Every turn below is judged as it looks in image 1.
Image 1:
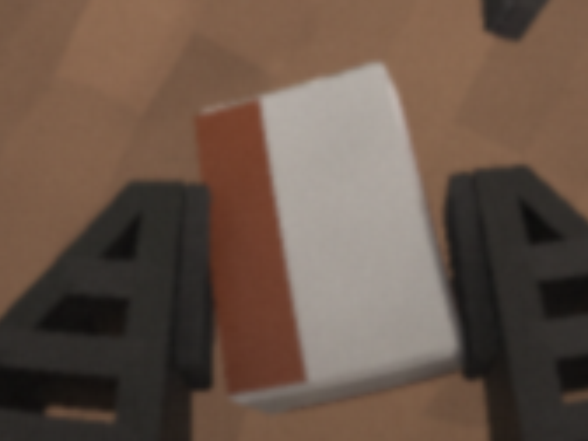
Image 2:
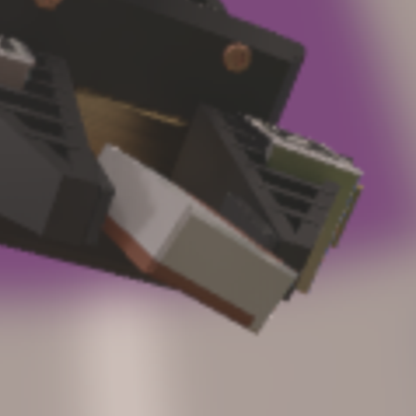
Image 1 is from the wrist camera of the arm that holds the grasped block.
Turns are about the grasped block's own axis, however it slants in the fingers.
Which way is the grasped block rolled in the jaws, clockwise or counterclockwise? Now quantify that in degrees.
counterclockwise, 15°
